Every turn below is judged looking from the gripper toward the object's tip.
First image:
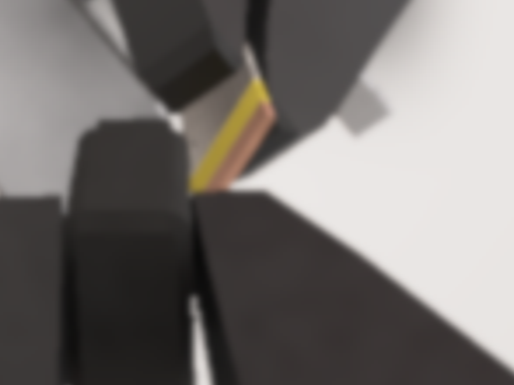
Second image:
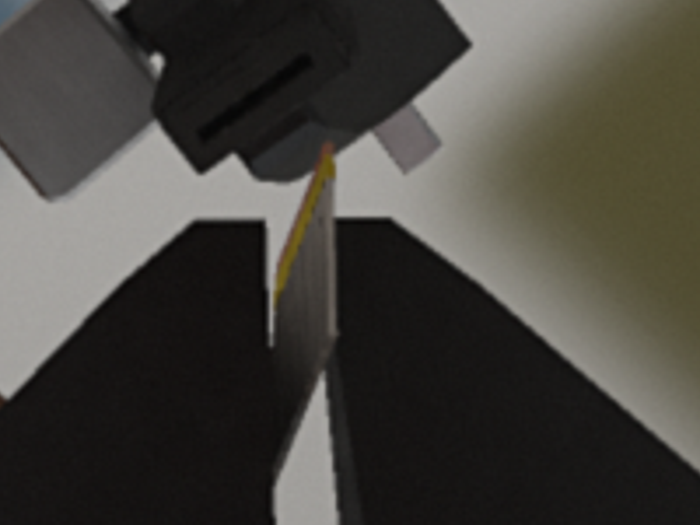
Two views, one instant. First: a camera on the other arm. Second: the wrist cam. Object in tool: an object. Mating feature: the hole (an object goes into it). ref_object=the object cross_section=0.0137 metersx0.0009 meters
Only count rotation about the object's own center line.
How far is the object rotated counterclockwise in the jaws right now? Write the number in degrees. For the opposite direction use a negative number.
-22
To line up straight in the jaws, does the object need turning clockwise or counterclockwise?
counterclockwise
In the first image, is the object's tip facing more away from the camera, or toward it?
toward
